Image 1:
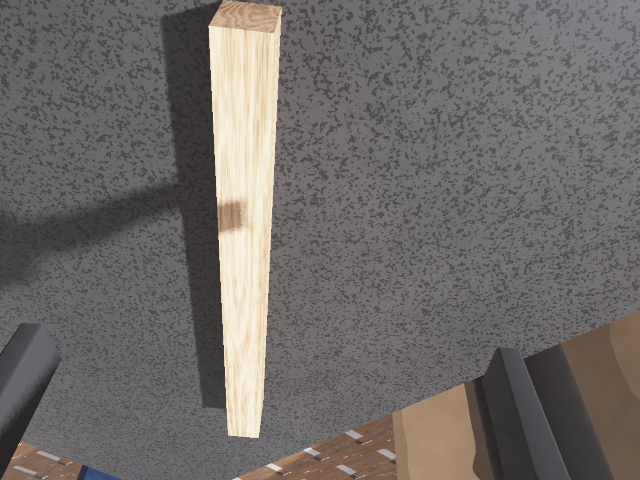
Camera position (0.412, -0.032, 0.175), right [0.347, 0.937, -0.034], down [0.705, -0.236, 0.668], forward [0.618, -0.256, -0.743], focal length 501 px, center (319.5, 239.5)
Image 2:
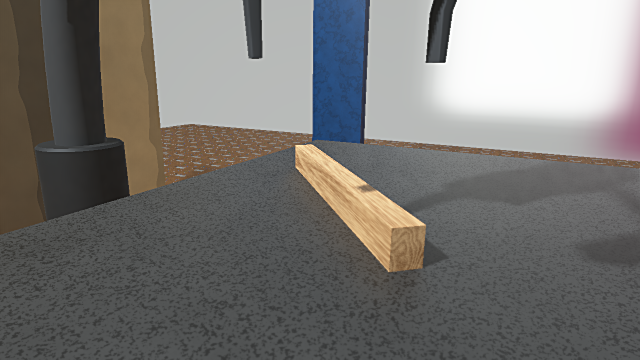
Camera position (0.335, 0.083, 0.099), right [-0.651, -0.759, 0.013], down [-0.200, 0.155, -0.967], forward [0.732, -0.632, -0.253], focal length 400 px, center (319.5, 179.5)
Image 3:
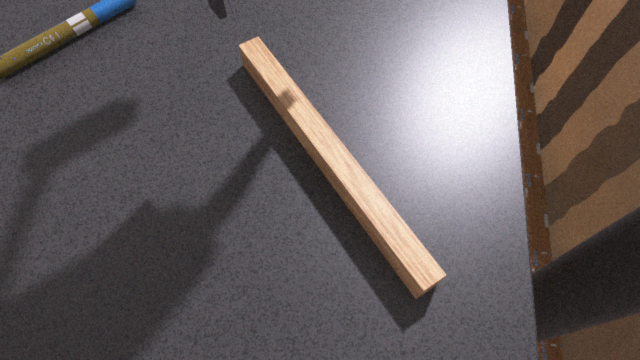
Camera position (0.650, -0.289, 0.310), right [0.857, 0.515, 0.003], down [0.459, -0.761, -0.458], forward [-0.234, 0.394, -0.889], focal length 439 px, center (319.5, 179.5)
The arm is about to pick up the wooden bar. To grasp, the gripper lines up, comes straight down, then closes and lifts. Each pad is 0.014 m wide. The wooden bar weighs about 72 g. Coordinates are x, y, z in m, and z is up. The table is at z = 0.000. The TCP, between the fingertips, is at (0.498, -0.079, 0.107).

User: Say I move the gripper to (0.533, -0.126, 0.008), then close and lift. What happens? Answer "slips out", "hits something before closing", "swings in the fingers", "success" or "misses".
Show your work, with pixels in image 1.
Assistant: Open fingertips: (117, 224) and (344, 236)
Their height above the table: 0.008 m
Way in: clear.
The fingers overlap it by 0.017 m from their tips.
Width at the pads: 0.019 m
Once gripped, the pads press on it head-on.
Weight: about 72 g
Center of mass: (246, 287), 0.032 m horizontally from the middle of where it's gripped
The pads can hold that.
Answer: success

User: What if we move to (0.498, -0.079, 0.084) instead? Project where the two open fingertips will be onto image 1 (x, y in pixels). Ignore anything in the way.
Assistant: (90, 271) and (470, 291)

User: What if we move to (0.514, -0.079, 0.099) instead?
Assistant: (106, 350) and (489, 370)

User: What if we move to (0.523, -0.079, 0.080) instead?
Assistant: (146, 317) and (481, 335)
